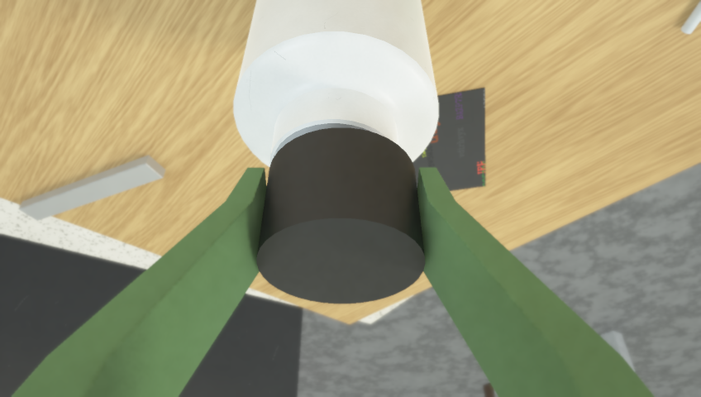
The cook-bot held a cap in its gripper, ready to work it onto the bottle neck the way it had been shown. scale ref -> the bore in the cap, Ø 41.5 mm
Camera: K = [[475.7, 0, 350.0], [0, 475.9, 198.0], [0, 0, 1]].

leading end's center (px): (342, 180)
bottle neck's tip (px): (335, 169)
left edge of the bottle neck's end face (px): (272, 168)
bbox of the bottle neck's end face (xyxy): [272, 123, 397, 206]
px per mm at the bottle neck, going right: 3.2
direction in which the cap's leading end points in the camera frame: [0.00, -0.79, 0.62]
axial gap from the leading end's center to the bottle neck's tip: 6.2 mm
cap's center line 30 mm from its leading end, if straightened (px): (341, 266)
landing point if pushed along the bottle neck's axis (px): (342, 165)
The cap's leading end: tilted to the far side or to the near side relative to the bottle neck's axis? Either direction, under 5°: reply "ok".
ok
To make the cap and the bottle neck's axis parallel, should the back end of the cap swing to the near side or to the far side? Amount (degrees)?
0°
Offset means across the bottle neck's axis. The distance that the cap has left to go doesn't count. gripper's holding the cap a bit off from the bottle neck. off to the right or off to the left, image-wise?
to the right
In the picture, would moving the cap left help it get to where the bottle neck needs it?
Yes
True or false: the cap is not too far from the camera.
True
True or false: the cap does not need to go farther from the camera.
False
